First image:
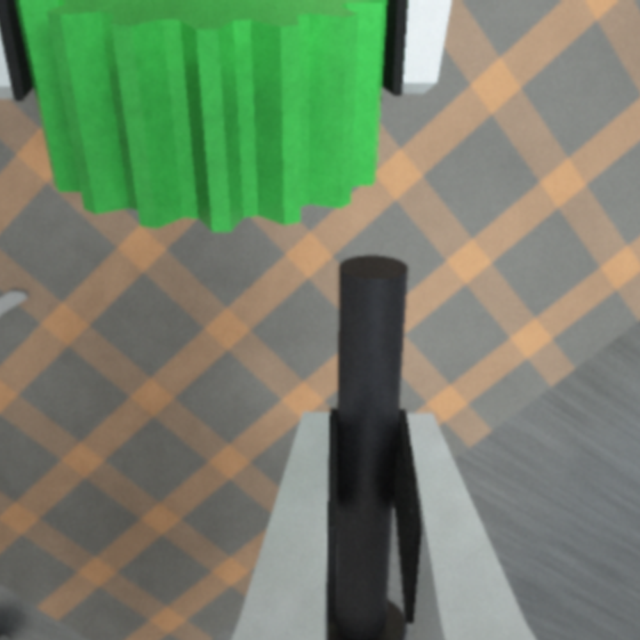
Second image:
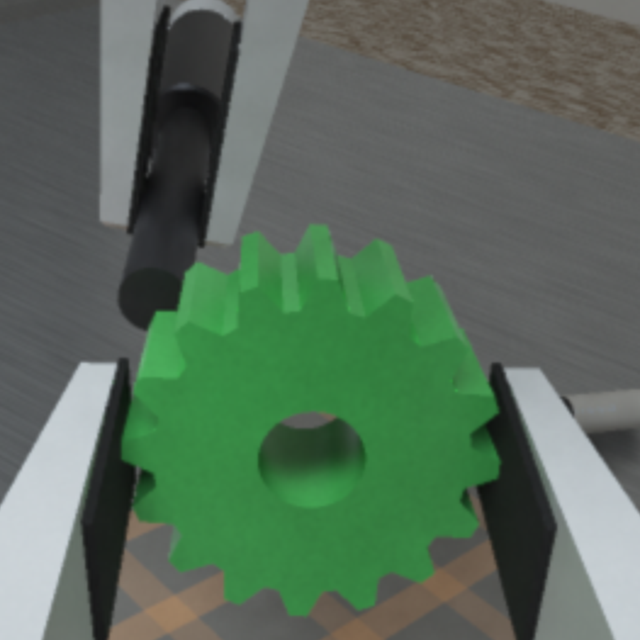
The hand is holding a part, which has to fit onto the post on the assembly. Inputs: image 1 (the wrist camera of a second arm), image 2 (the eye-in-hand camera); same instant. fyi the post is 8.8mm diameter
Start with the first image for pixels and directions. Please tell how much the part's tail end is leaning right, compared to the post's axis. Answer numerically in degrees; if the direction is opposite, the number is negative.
1
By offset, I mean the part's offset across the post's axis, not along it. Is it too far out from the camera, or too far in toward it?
Too far out from the camera, 2.0 mm.
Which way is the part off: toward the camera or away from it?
Away from the camera, 2.0 mm.
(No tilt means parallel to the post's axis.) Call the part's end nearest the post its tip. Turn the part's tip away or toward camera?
toward
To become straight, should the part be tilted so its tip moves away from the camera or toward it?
It should be tilted so its tip moves toward the camera.
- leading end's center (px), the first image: [218, 161]
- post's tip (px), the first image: [373, 266]
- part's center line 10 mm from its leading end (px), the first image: [211, 70]
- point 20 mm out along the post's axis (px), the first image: [380, 94]
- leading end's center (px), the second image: [305, 386]
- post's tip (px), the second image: [153, 300]
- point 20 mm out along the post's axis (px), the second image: [136, 386]
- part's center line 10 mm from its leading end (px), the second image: [308, 424]
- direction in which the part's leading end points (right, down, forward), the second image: [-0.02, -0.45, 0.89]
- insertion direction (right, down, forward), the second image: [-0.01, -0.56, 0.83]
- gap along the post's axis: 12.2 mm
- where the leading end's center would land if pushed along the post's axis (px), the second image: [302, 335]
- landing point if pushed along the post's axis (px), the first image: [225, 261]
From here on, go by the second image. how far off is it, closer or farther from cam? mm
farther, 3.3 mm
